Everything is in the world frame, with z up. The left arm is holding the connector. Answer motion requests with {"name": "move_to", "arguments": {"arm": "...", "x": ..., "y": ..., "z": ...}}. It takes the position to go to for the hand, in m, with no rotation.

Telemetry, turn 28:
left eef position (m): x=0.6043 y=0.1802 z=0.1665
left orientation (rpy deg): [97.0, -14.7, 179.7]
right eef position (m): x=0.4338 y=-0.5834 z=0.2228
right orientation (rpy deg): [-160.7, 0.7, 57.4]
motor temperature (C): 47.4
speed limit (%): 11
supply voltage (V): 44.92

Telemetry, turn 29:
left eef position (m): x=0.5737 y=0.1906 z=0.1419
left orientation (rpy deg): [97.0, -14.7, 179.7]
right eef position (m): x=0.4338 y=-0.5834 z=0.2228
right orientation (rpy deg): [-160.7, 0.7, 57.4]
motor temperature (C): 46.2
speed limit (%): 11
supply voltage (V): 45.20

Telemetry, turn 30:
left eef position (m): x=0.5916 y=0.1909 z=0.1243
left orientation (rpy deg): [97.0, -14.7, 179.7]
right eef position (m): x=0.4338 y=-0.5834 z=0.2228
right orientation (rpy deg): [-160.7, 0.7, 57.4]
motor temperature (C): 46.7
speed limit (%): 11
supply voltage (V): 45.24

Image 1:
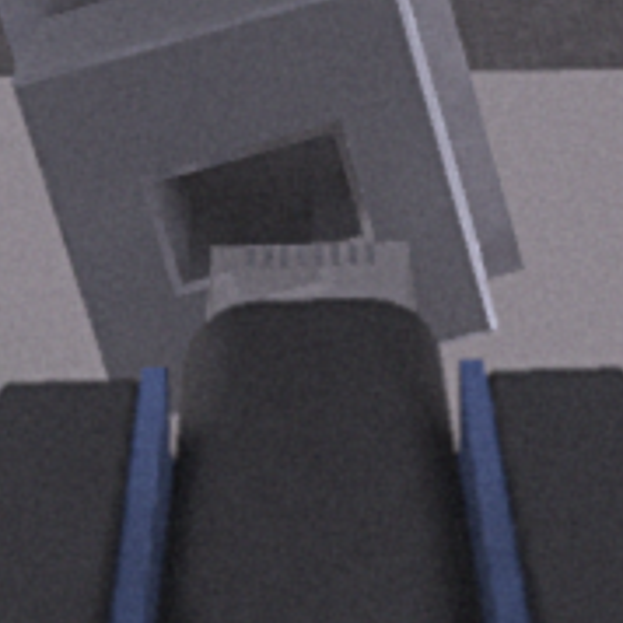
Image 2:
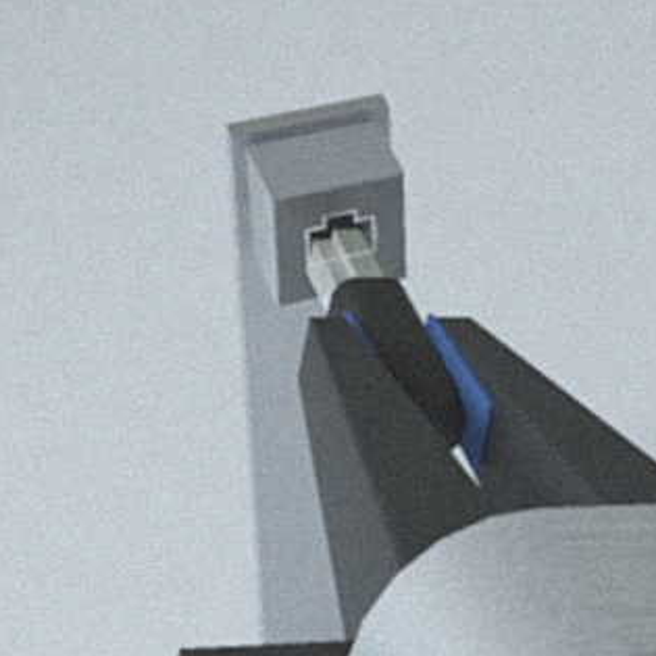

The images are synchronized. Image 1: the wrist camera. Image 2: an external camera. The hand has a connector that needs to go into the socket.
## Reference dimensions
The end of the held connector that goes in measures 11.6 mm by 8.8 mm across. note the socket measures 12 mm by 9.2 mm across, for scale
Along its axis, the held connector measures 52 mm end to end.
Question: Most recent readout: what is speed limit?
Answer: 11%
